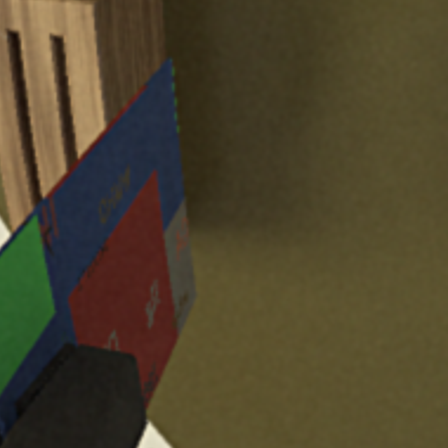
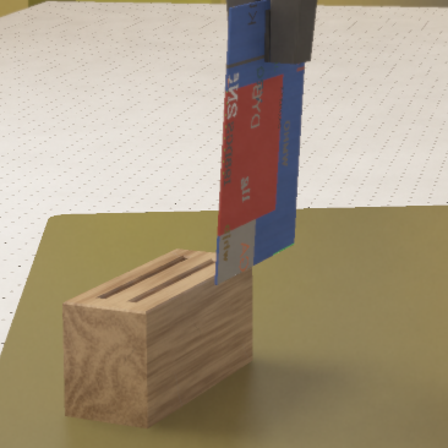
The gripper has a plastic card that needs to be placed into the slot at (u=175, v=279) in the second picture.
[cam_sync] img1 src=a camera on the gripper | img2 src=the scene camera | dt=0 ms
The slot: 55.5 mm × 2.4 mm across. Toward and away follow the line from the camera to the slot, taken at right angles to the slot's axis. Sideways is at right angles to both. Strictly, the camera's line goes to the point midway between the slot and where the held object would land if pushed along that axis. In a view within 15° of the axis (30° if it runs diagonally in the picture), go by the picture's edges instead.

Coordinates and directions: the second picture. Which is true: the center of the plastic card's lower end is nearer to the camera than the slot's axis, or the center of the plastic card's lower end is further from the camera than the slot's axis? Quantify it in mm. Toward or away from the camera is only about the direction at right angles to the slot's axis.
nearer, 12.3 mm
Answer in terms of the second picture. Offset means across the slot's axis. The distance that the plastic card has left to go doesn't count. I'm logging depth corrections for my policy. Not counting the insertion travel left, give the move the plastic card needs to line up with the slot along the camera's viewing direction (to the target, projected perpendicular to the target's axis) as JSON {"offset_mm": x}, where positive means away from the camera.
{"offset_mm": 12.3}
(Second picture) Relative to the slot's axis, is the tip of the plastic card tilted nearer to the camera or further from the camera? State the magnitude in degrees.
further, 2°
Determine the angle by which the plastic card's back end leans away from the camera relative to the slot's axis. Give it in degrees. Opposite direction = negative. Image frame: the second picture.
-2
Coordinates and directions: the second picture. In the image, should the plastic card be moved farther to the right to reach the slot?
No
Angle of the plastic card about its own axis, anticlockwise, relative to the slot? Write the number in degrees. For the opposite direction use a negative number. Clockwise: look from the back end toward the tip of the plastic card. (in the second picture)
-1
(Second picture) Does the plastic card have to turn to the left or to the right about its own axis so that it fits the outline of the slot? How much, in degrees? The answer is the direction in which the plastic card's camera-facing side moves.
right, 1°
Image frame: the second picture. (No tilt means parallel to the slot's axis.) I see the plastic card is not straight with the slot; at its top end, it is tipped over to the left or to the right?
It is tipped to the right.
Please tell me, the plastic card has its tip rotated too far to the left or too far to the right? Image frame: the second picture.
Too far to the left.
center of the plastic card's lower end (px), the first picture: [181, 184]
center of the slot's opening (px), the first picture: [72, 159]
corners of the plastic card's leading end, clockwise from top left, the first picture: [168, 64], [172, 65], [196, 290], [192, 290]
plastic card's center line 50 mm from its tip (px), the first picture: [100, 320]
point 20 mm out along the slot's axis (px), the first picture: [30, 197]
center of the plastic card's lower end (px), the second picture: [256, 264]
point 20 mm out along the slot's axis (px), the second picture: [175, 219]
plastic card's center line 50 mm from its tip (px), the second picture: [264, 111]
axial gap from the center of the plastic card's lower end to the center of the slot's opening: 7.8 mm
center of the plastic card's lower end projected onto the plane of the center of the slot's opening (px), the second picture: [256, 287]
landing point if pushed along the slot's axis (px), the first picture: [193, 168]
